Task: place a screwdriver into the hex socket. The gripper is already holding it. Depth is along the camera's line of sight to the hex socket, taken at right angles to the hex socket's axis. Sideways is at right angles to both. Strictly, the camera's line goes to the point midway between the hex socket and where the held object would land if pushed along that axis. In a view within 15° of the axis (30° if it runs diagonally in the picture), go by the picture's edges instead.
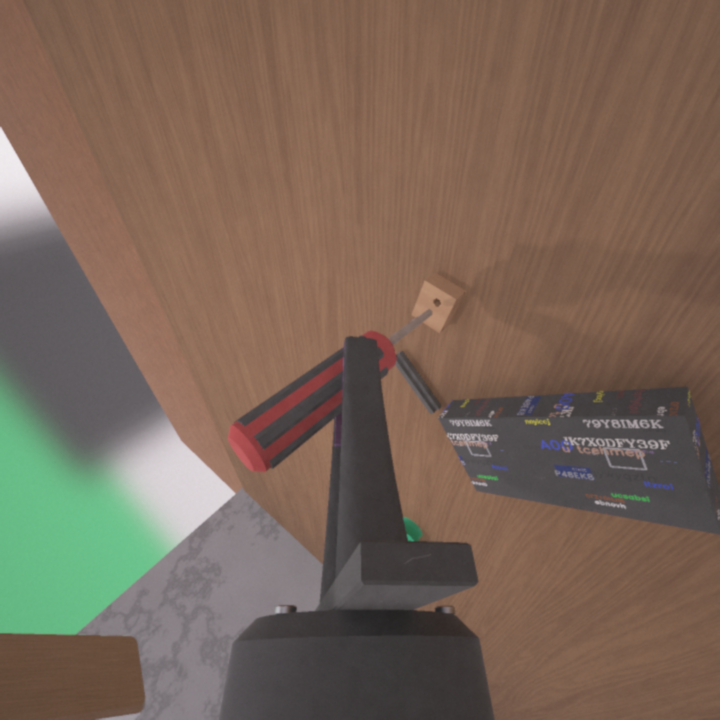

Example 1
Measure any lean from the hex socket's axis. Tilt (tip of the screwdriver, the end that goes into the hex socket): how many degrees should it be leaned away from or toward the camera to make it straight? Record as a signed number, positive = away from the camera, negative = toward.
3.4°
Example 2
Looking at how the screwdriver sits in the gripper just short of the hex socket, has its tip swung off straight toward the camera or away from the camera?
Its tip has swung 3.4° toward the camera.
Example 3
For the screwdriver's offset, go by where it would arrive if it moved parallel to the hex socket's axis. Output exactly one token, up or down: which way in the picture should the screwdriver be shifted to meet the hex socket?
up
